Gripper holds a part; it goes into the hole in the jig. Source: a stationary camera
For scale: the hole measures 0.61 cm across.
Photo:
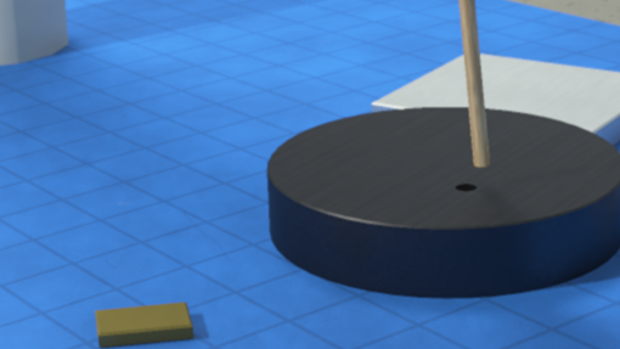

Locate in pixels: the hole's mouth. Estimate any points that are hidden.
(466, 187)
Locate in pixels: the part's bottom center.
(482, 165)
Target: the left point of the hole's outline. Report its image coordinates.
(455, 187)
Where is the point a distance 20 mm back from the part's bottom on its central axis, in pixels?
(475, 97)
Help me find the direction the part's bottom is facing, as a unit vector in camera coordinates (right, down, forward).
[0.14, 0.96, 0.24]
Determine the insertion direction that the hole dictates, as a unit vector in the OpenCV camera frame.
[0.06, 0.95, 0.29]
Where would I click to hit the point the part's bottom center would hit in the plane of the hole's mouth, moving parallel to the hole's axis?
(482, 186)
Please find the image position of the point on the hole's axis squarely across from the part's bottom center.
(465, 167)
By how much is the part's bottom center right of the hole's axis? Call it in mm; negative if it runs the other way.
5
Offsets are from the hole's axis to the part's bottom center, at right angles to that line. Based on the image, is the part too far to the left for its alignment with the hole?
No
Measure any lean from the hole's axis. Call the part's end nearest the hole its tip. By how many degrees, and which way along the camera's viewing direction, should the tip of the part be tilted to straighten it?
2° away from the camera
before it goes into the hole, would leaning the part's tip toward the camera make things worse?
yes
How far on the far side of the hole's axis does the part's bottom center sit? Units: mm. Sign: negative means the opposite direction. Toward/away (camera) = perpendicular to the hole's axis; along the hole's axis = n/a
1
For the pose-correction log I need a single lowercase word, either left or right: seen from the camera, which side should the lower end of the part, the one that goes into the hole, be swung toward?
left
